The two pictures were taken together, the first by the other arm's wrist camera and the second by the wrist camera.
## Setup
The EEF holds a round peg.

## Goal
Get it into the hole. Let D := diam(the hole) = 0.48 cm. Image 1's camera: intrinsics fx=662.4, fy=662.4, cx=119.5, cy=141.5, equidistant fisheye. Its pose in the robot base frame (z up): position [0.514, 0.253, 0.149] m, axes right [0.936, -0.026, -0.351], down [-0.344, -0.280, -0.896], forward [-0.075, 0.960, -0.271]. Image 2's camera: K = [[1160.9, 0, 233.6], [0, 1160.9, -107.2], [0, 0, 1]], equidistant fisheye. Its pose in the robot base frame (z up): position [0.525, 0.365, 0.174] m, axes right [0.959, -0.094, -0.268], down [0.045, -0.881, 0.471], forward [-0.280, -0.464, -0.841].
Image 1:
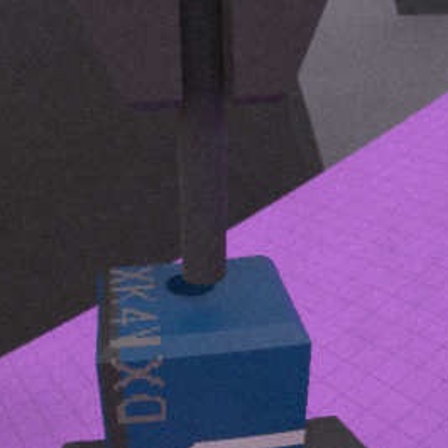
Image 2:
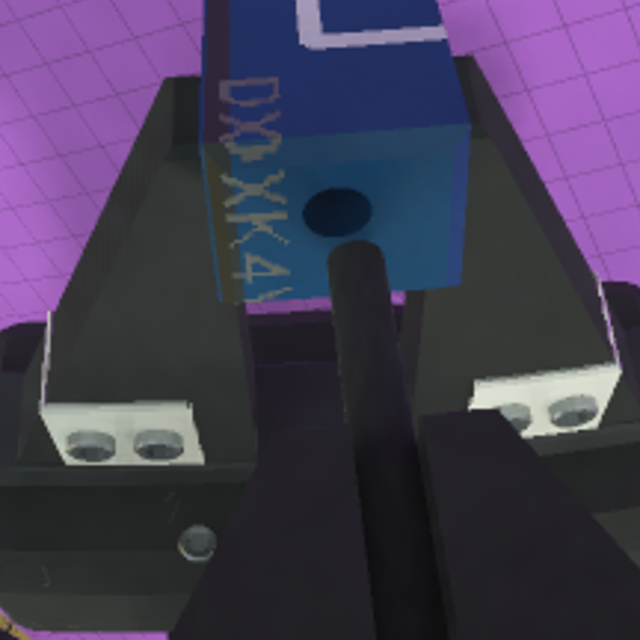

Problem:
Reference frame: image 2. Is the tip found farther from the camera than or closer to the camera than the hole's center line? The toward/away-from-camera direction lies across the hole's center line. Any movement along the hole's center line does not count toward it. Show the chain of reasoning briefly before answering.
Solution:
Image 2: tip at (355, 260), hole at (337, 213)
Image 1: tip at (204, 274), hole at (191, 283)
Let g be the gap along the axis, d the offset away from image 2's camera, and s the offset to the right in image 2
s ≈ 0.9 mm
In image 2 it looks 3.5 mm out along the axis: 0.69 g + 0.72 d - 0.01 s = 3.5
In image 1 it looks 0.8 mm out along the axis: 0.87 g - 0.48 d + 0.07 s = 0.8
Solving: g = 2.3 mm, d = 2.7 mm
So: Farther
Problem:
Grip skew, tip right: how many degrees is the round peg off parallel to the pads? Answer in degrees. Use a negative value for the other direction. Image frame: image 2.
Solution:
0
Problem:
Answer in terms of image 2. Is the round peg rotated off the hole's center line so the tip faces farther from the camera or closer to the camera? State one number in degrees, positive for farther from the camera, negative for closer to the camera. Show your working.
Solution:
Tip at (355, 260)
20 mm back along its center line: (390, 500)
If it were straight, that would be at (383, 503)
The difference has a component of 1.5 px closer to the camera
At about 8.82 px/mm, that's 1.5 / 8.82 = 0.2 mm
Its rear end leans asin(0.2 / 20) = 1° that way, so its tip points farther from the camera
So: +1
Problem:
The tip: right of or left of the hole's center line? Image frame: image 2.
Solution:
Right
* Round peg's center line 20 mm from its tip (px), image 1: (198, 54)
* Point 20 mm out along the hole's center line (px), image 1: (180, 77)
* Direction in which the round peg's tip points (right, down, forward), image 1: [0.06, 0.96, 0.27]
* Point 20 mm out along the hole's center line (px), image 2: (362, 448)
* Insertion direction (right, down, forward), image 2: [-0.01, -0.47, 0.89]
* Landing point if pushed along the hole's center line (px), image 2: (352, 238)
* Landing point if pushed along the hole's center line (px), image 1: (204, 296)
